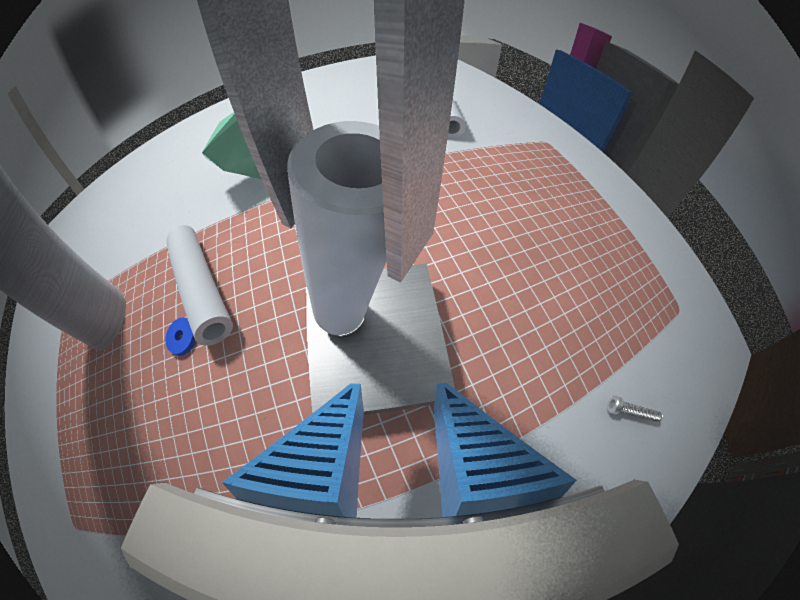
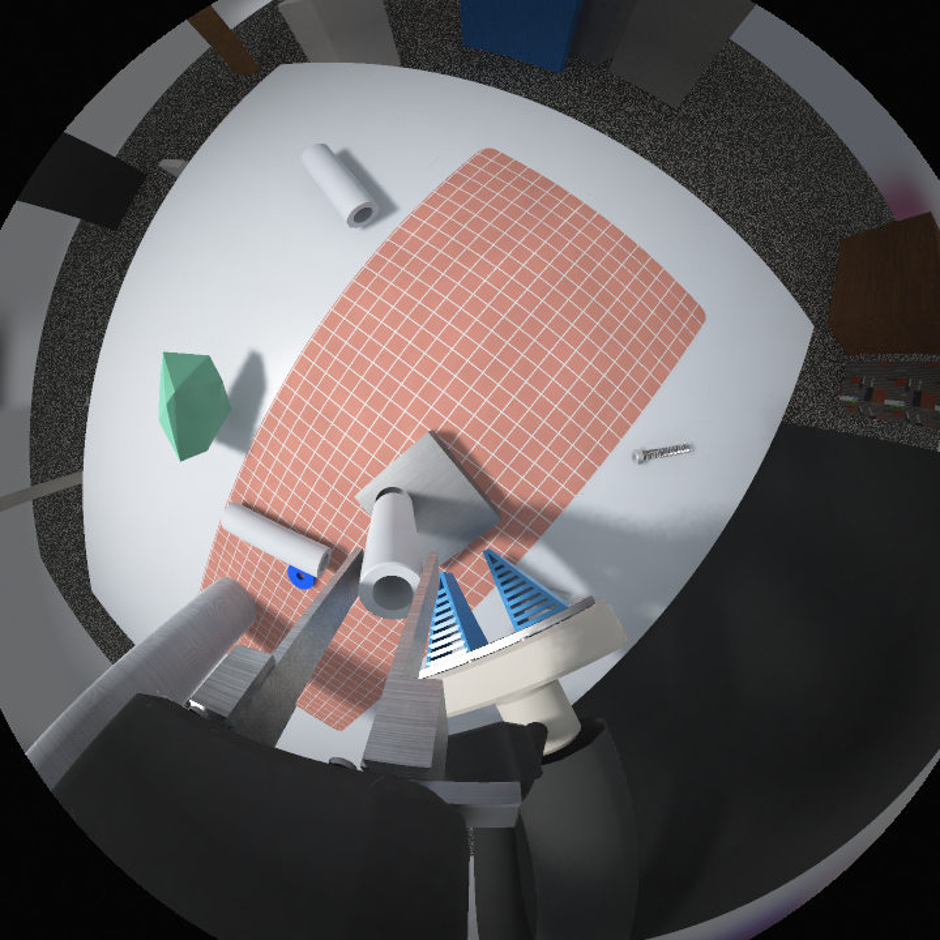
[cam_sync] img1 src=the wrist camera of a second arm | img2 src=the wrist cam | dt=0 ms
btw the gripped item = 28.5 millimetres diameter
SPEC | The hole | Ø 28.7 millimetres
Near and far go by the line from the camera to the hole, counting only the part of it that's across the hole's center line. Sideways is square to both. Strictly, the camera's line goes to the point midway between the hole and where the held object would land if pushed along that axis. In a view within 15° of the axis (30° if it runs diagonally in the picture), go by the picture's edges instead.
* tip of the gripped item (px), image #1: (338, 308)
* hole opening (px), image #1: (340, 311)
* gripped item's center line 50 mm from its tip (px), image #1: (342, 269)
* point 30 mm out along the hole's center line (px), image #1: (329, 285)
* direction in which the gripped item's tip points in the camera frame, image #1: [-0.22, 0.32, 0.92]
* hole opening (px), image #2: (393, 506)
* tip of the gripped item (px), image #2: (393, 512)
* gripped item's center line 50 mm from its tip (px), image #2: (392, 540)
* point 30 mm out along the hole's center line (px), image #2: (382, 520)
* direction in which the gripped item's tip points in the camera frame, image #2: [-0.25, -0.19, 0.95]
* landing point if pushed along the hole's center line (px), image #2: (396, 508)
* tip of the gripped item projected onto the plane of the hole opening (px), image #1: (341, 315)

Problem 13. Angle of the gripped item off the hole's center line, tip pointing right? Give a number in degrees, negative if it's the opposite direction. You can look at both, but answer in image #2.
-14

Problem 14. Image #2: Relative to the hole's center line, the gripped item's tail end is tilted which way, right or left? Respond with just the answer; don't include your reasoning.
right

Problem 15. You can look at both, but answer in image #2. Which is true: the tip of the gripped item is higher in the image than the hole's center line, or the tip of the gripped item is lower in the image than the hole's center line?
lower

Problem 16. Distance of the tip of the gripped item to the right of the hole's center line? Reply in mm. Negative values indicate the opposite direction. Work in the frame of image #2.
+1.8

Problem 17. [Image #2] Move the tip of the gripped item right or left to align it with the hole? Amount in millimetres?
left, 1.8 mm
